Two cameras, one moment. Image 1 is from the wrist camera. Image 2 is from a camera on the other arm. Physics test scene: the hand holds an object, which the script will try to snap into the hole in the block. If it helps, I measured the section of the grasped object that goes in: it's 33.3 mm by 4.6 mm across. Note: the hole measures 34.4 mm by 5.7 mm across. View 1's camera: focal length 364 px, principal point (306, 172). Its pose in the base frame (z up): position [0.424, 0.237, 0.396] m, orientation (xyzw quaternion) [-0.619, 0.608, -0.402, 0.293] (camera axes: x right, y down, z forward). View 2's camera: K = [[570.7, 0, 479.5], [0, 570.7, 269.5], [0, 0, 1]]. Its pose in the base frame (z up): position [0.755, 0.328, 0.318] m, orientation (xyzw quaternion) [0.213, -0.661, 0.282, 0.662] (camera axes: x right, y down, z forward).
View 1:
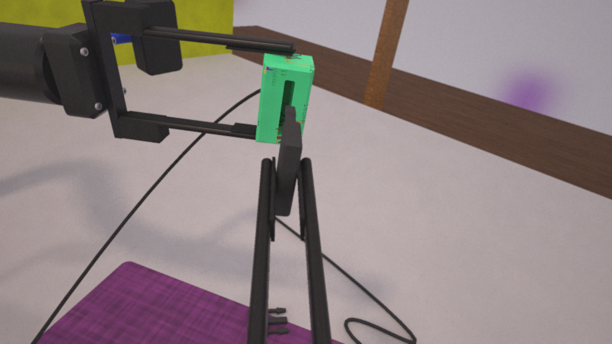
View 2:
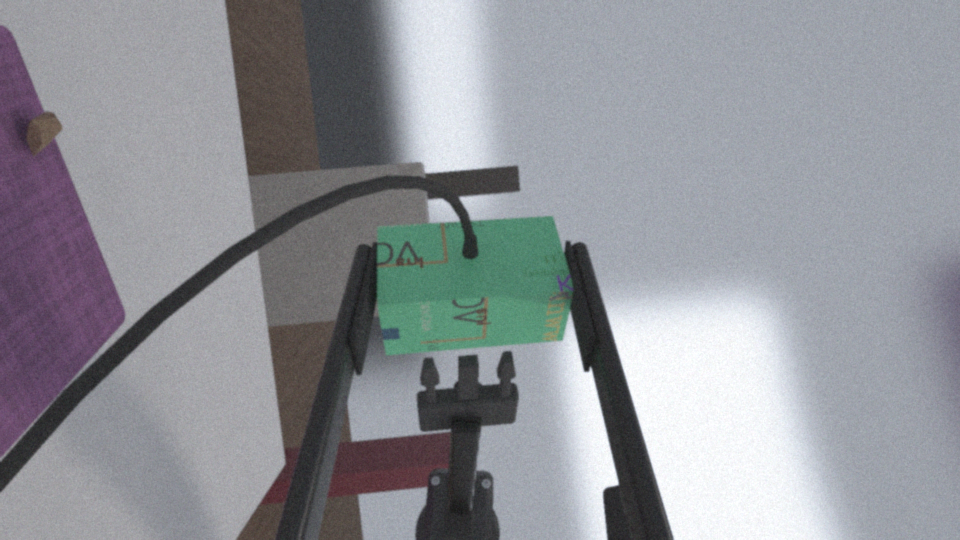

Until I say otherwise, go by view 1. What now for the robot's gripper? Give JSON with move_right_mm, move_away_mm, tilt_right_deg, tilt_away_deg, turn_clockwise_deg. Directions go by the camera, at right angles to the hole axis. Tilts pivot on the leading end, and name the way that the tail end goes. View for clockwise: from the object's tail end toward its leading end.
{"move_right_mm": 0.0, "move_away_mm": 0.1, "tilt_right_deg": 0, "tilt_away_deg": 0, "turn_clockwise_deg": 0}
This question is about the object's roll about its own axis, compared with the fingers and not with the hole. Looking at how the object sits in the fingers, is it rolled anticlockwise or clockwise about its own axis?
Clockwise
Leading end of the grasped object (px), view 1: (286, 133)
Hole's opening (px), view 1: (285, 109)
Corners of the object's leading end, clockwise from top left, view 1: (285, 105), (295, 106), (286, 158), (278, 157)
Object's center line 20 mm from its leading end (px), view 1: (286, 154)
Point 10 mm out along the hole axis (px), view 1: (286, 117)
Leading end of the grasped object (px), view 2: (468, 360)
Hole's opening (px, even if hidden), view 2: (469, 308)
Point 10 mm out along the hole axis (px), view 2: (468, 328)
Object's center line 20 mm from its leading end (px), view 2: (468, 390)
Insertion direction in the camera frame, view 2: [0.03, -0.66, -0.75]
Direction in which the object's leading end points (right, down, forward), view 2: [0.02, -0.66, -0.75]
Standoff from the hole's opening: 28.3 mm
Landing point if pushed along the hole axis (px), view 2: (469, 308)
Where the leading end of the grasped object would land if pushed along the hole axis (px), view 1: (285, 109)
